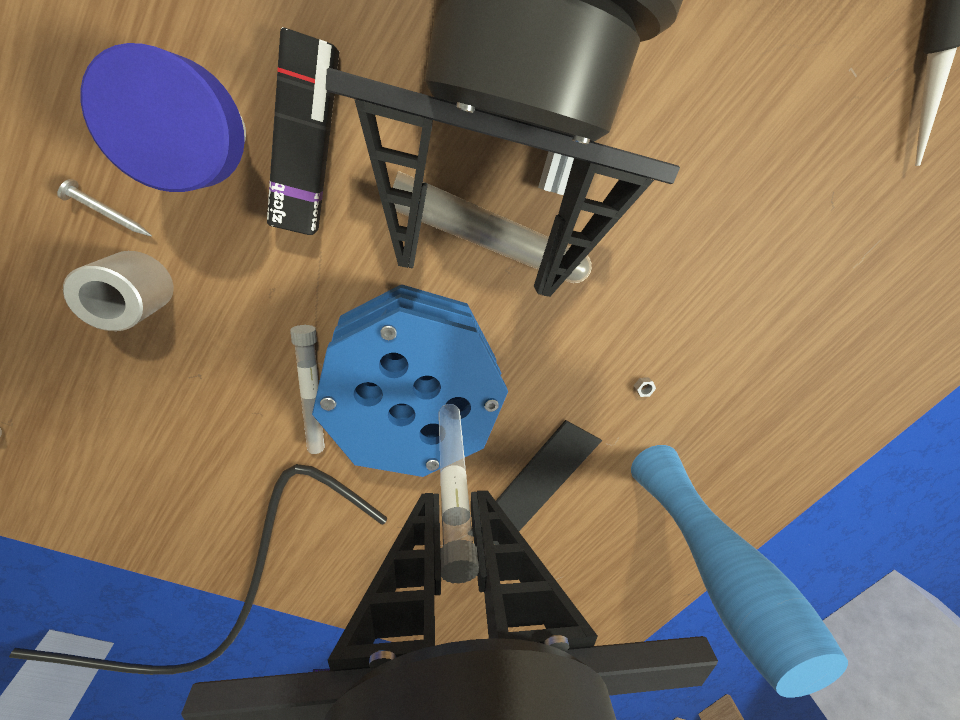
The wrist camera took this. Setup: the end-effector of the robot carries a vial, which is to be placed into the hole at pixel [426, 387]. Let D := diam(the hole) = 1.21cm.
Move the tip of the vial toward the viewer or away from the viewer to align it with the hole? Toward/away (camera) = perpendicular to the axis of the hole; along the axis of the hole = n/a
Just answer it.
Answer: toward
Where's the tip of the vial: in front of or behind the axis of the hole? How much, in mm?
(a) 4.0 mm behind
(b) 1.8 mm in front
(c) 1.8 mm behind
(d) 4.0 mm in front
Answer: a
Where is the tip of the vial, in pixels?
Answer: [449, 411]
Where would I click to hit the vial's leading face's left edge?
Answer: [439, 412]
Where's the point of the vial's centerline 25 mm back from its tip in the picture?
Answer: [452, 455]
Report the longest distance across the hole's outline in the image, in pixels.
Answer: 28
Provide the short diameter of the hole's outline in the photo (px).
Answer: 24
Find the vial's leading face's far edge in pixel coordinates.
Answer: [449, 418]
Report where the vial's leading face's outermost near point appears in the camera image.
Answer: [448, 403]
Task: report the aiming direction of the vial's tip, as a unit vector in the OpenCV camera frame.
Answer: [-0.10, -0.52, 0.85]
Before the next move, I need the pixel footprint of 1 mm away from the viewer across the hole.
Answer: 2.0
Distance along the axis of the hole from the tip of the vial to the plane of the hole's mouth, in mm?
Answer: 14.0 mm
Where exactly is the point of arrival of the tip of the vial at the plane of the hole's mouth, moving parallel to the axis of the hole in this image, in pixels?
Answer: [446, 393]
